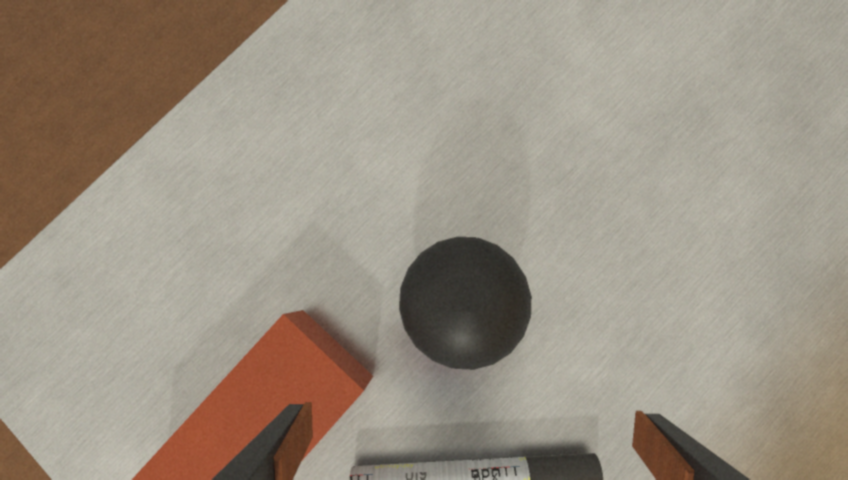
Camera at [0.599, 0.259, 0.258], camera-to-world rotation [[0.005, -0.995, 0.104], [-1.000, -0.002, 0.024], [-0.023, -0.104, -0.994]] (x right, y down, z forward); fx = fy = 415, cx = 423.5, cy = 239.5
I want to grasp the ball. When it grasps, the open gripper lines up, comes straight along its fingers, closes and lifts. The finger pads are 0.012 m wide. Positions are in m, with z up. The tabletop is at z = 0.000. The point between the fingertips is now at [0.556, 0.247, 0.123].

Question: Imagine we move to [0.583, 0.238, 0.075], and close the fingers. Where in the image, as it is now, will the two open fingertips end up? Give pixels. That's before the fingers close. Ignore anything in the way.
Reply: [365, 318] and [596, 323]

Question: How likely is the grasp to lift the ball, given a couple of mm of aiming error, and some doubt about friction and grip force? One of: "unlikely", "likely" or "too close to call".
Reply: unlikely

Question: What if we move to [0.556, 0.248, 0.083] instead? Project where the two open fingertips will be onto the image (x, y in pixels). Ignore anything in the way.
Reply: [337, 387] and [582, 393]

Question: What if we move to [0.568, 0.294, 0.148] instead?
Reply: [106, 401] and [490, 412]

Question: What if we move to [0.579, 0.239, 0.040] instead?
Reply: [375, 320] and [570, 325]

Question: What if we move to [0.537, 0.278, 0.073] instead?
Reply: [273, 426] and [506, 432]

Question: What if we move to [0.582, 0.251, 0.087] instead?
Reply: [330, 324] and [577, 329]

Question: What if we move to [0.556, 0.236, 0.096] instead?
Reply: [362, 396] and [628, 403]

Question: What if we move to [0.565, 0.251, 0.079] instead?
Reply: [334, 363] and [572, 368]

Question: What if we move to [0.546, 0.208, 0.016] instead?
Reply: [435, 377] and [613, 381]
